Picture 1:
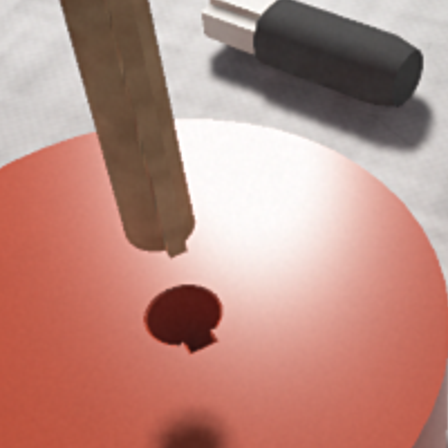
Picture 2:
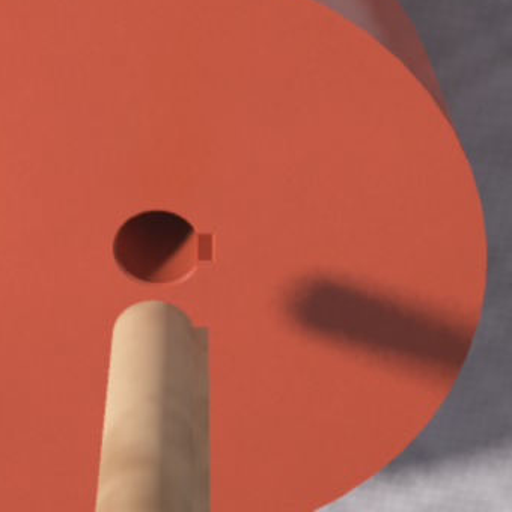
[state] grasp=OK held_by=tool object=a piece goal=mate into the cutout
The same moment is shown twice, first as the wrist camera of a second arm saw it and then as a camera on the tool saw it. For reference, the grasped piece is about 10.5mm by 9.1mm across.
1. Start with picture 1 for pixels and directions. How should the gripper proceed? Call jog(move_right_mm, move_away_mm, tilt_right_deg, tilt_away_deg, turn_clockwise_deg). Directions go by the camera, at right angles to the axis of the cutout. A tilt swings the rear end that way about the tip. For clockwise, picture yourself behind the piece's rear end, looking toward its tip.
jog(0.2, 0.1, 0, 0, 0)
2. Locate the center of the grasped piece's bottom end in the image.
[160, 225]
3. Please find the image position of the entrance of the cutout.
[183, 314]
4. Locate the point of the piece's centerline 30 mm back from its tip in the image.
[113, 34]
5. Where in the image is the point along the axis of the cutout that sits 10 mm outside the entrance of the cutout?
[171, 266]
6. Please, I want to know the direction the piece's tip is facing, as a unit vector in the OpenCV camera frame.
[0.04, 0.68, 0.73]
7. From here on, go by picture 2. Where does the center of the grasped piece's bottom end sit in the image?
[154, 335]
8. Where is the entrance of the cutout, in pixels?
[158, 249]
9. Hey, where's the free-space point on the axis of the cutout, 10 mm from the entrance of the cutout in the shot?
[155, 293]
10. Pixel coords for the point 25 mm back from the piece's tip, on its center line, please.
[146, 488]
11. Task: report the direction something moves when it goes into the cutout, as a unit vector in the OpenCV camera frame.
[0.00, -0.41, 0.91]
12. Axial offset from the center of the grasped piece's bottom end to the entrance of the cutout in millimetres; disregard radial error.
18.0 mm
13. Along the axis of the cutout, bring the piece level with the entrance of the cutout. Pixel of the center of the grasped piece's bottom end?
[158, 250]
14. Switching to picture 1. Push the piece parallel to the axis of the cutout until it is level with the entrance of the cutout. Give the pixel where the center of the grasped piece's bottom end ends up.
[182, 315]
